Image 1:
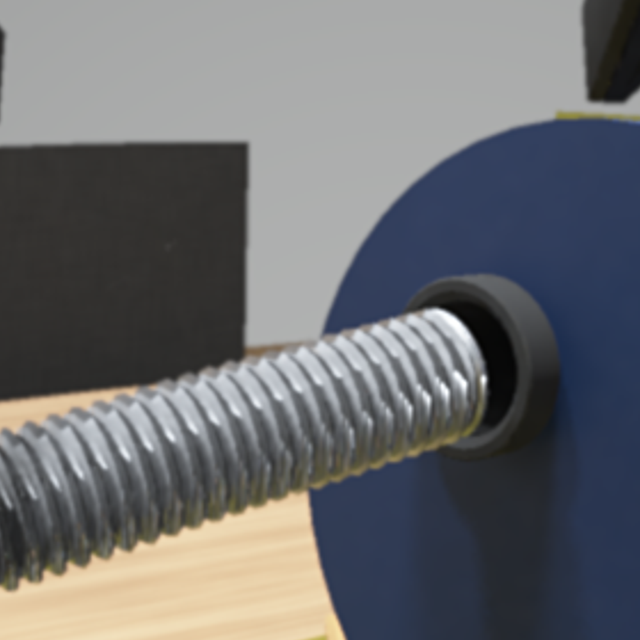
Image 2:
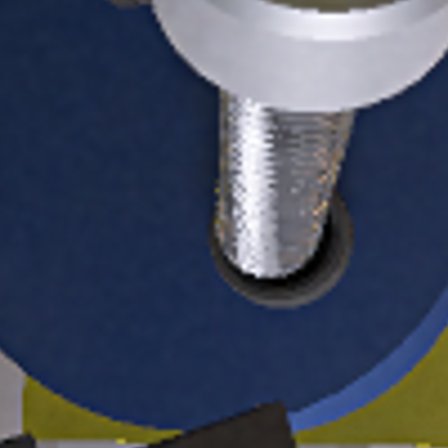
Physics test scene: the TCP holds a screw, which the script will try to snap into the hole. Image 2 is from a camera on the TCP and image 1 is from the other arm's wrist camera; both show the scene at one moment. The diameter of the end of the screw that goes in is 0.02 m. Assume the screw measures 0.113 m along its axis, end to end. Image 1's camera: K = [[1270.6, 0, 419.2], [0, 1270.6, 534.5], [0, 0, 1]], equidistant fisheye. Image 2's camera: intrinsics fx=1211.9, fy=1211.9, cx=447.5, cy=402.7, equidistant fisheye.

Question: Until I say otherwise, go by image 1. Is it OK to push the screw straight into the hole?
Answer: Not yet. Tilt the screw's tail end 6 degrees toward the top of the picture and 13 degrees to the near side, pivoting on its tip. Move the screw 1.3 mm to the far side. Then push it straight in.
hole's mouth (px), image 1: (456, 370)
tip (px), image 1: (448, 373)
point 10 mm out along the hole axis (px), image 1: (410, 377)
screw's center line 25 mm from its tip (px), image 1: (302, 416)
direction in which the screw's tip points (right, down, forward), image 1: [0.80, -0.30, 0.51]
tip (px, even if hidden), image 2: (269, 229)
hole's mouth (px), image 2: (278, 231)
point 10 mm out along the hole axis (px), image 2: (271, 221)
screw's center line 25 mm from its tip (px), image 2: (276, 180)
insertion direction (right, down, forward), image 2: [0.00, 0.04, 1.00]
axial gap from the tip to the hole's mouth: 3.5 mm
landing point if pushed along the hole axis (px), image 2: (271, 232)
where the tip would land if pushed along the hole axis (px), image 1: (463, 370)
